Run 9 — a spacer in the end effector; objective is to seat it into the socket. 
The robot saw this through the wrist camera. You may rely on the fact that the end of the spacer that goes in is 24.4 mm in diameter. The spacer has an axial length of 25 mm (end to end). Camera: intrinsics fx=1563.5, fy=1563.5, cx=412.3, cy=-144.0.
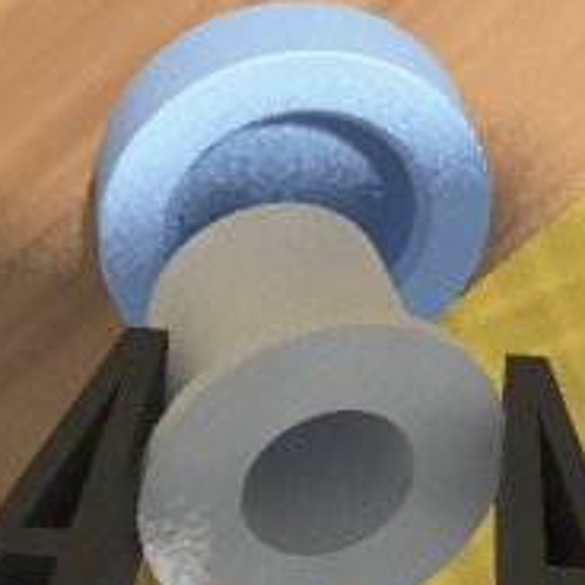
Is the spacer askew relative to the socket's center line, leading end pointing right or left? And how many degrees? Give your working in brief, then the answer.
Leading end at (268, 306)
20 mm back along its center line: (315, 442)
If it were straight, that would be at (293, 447)
The difference has a component of 22.4 px right
At about 11.31 px/mm, that's 22.4 / 11.31 = 2.0 mm
Its tail end leans asin(2.0 / 20) = 6° that way, so its leading end points left
So: Left, 6°

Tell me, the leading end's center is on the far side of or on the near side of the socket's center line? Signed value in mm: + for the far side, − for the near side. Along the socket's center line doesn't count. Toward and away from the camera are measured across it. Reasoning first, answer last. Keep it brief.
Leading end at (268, 306), socket at (299, 227)
Gap along the axis ≈ 8.0 mm
Pushed straight in, it lands at (259, 259)
Its miss has a component of 21.5 px to the far side
Scale that way ≈ 7.85 px/mm
Offset = 21.5 / 7.85 = 2.7 mm
So: 2.7
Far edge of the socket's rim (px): (318, 323)
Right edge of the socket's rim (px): (417, 200)
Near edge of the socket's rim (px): (279, 125)
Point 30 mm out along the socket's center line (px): (344, 426)
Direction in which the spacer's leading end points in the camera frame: [-0.29, -0.35, 0.89]
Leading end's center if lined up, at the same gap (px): (310, 274)
